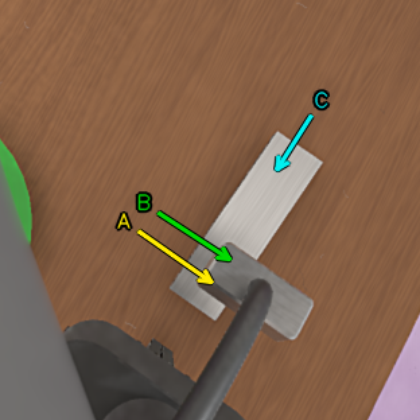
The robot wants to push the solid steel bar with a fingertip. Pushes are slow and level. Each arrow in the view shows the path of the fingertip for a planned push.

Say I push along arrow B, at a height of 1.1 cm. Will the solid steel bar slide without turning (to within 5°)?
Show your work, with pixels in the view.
The push goes from (159, 213) to (229, 259).
In the view, it goes mostly right.
The center of mass is at (245, 224).
The push's line passes below the center of mass.
Pushing right, below the center of mass, turns it counterclockwise.
Answer: No
